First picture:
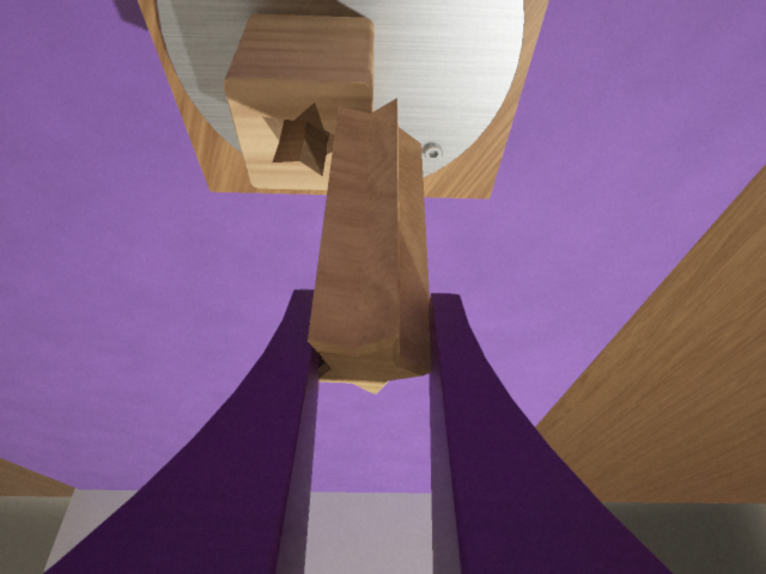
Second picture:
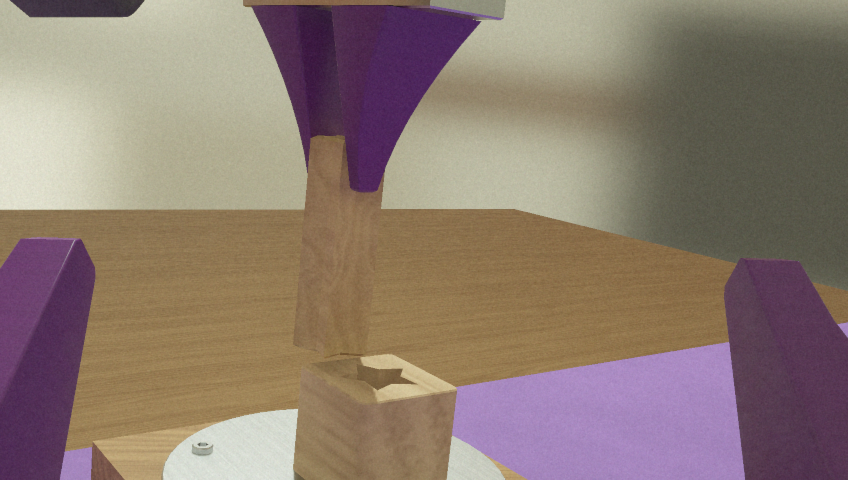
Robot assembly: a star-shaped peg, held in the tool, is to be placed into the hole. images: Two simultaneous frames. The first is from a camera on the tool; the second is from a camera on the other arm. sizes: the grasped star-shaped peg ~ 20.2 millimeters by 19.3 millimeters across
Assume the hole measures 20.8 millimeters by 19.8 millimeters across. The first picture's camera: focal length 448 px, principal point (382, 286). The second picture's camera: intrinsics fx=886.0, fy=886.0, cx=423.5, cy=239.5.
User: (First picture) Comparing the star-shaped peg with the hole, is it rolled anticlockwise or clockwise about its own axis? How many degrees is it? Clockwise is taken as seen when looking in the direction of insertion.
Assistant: 7° clockwise
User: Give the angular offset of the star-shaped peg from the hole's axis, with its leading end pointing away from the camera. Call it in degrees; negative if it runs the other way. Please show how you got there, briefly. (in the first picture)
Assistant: If it were straight, the star-shaped peg would be seen about 36° from end-on
It's seen about 35° from end-on
Its rear end leans 36 - 35 = 1° nearer to the camera, so its leading end points further from the camera
Answer: +1
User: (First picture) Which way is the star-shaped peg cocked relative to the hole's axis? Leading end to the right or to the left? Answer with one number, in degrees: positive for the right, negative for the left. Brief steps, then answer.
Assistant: Leading end at (374, 134)
50 mm back along its center line: (366, 326)
If it were straight, that would be at (369, 326)
The difference has a component of 3.1 px to the left
At about 6.24 px/mm, that's 3.1 / 6.24 = 0.5 mm
Its rear end leans asin(0.5 / 50) = 1° that way, so its leading end points to the right
Answer: +1
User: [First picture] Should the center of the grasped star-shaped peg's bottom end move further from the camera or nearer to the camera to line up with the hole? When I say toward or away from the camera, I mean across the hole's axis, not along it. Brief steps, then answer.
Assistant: The first picture: leading end at (374, 134), hole at (304, 142)
The second picture: leading end at (331, 349), hole at (378, 376)
Let g be the gap along the axis, d the offset away from the first picture's camera, and s the offset to the right in the first picture
s ≈ 15.7 mm
In the first picture it looks -5.1 mm out along the axis: 0.61 g + 0.79 d - 0.09 s = -5.1
In the second picture it looks 6.2 mm out along the axis: 0.95 g + 0.15 d + 0.28 s = 6.2
Solving: g = 3.0 mm, d = -7.0 mm
Answer: Further
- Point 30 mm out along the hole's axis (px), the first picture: (288, 236)
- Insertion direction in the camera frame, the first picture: [0.01, -0.81, 0.58]
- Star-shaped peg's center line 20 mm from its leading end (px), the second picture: (338, 278)
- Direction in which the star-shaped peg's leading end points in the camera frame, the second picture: [-0.11, 0.98, 0.18]
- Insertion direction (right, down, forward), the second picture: [-0.11, 0.98, 0.17]
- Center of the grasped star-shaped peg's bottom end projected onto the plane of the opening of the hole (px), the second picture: (330, 359)
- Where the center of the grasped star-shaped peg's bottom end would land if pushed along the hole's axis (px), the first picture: (375, 126)
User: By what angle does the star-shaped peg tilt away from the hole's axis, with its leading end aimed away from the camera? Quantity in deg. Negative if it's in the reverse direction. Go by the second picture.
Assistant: +1
